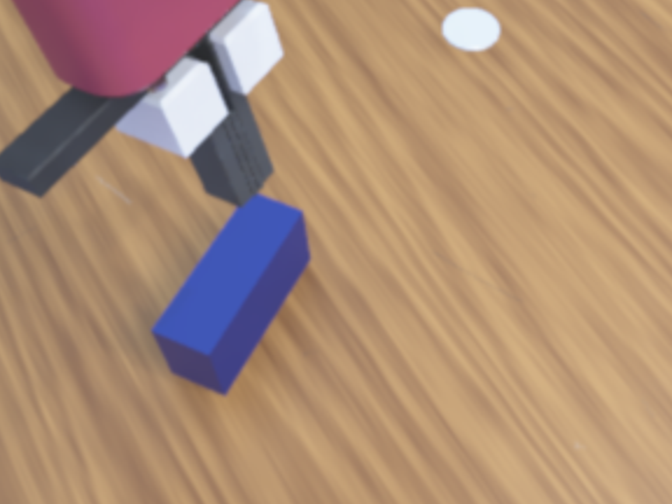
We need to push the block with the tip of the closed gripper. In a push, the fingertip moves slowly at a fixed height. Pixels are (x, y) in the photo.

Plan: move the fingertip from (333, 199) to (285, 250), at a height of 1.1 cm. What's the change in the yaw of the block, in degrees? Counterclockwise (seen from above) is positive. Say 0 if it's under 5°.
0
